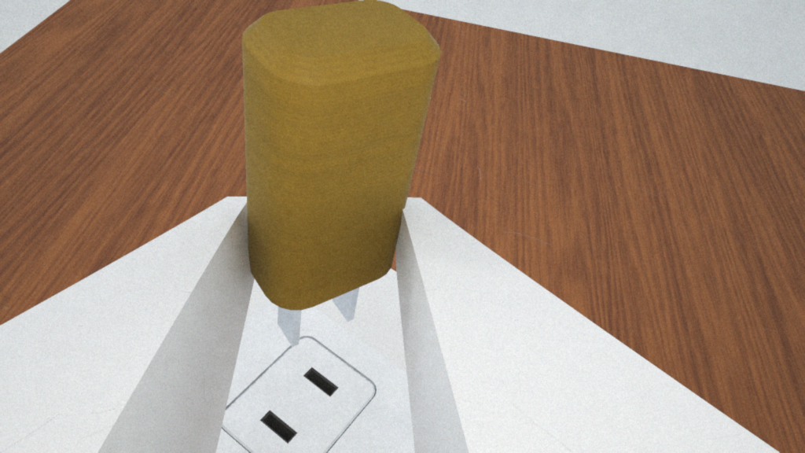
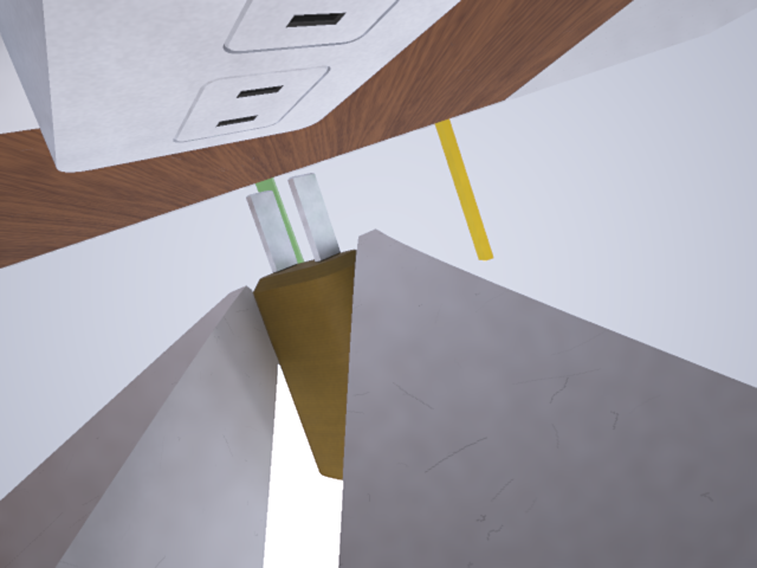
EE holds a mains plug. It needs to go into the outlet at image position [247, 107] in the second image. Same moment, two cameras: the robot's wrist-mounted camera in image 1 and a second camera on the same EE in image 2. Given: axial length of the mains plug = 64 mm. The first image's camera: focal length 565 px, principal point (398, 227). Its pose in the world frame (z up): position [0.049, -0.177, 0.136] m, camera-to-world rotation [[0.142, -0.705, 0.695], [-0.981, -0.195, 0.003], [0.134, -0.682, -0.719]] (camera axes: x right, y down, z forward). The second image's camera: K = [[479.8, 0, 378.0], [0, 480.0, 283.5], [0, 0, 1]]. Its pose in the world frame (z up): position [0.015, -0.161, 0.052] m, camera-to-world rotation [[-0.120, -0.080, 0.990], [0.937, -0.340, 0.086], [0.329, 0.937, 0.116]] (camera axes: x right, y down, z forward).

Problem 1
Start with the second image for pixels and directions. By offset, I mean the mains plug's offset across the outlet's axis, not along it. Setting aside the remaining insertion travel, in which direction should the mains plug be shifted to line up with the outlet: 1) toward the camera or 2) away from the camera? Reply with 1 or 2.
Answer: 1
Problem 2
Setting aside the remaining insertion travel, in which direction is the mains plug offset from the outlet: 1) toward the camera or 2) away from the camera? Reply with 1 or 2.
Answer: 2
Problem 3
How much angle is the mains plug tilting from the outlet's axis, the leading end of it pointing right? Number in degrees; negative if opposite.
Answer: +1
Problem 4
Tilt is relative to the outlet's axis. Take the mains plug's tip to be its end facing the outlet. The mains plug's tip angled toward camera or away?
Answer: toward
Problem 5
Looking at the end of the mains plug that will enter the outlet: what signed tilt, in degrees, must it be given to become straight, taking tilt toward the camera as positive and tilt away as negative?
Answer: -3°
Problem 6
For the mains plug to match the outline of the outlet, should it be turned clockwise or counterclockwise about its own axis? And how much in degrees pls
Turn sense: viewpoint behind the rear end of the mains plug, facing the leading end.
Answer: 20° counterclockwise
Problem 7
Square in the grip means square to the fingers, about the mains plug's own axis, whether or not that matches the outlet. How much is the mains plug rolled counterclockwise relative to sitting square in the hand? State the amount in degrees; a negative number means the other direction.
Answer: +32
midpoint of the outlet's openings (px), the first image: (300, 403)
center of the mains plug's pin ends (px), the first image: (316, 322)
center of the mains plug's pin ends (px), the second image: (279, 184)
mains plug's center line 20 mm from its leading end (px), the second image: (311, 278)
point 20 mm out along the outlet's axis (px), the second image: (288, 218)
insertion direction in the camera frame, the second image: [-0.33, -0.94, -0.12]
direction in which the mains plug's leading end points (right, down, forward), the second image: [-0.30, -0.94, -0.16]
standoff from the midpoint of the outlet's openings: 12.2 mm
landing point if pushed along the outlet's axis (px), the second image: (257, 124)
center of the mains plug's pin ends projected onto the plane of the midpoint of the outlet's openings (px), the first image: (314, 353)
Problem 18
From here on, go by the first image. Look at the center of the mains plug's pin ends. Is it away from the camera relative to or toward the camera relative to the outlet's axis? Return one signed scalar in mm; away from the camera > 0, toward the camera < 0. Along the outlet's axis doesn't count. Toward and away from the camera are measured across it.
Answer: +11.6
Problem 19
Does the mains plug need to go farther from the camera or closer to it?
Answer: Closer to the camera, by 11.6 mm.
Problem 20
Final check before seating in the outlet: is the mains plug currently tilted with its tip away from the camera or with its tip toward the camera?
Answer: It is tilted with its tip 2° toward the camera.
